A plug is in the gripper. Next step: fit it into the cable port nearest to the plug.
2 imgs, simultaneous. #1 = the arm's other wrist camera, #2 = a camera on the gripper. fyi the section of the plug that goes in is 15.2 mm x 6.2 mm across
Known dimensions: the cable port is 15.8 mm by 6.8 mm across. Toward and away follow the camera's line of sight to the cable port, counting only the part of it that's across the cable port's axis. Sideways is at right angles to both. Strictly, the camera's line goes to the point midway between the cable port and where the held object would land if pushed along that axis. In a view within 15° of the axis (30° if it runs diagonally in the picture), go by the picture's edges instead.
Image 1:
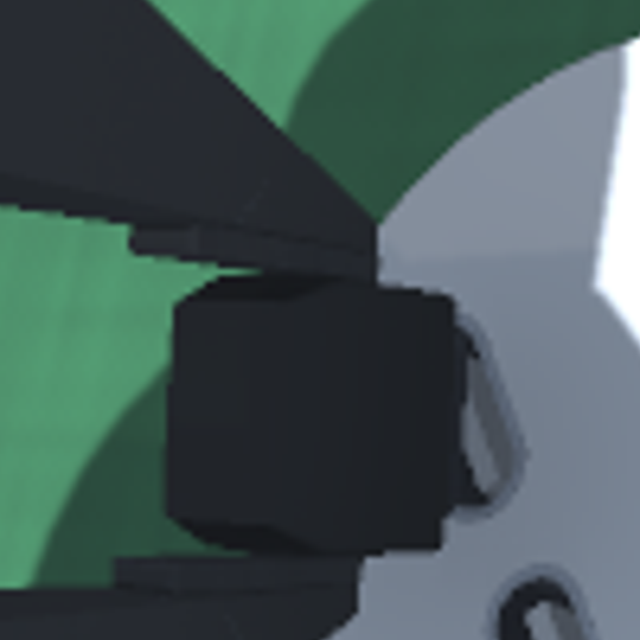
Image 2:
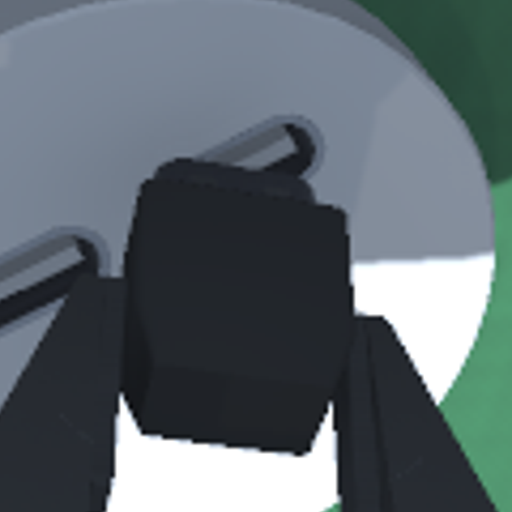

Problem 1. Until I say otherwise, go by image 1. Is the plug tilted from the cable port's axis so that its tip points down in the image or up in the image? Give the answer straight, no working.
up

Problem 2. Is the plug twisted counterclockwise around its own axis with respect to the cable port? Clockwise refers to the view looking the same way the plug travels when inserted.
no

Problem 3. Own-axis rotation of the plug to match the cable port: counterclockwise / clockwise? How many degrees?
counterclockwise, 33.9°

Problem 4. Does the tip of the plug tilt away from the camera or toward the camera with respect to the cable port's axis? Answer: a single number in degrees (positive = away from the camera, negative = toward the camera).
13.0

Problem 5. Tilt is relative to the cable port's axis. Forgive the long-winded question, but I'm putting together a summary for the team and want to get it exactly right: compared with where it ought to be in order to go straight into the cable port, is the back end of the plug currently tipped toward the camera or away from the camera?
Toward
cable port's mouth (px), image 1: [459, 415]
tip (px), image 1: [429, 422]
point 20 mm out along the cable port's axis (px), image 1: [290, 337]
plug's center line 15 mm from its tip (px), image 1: [323, 416]
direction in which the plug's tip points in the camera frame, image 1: [0.35, 0.04, 0.94]
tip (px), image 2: [233, 190]
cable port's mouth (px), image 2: [238, 177]
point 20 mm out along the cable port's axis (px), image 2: [301, 302]
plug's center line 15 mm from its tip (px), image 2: [233, 303]
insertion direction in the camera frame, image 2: [-0.26, -0.39, 0.88]
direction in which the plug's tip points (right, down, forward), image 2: [0.00, -0.50, 0.86]
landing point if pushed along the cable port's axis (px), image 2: [225, 173]
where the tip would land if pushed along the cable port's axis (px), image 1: [452, 433]

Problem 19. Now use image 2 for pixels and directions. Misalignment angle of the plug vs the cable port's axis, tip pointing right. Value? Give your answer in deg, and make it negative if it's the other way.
16.3

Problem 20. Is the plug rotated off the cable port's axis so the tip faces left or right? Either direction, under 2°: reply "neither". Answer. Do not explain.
right
